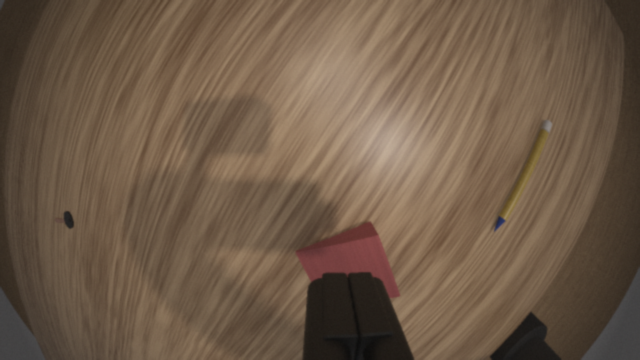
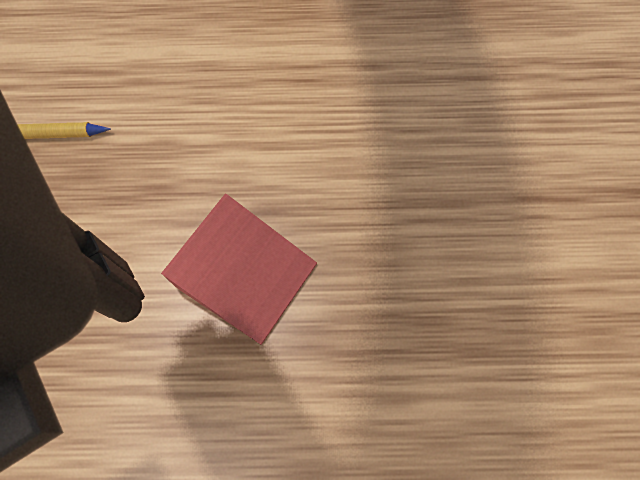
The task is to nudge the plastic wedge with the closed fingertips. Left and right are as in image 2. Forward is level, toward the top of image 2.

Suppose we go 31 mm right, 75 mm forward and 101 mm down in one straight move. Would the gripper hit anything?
Yes.
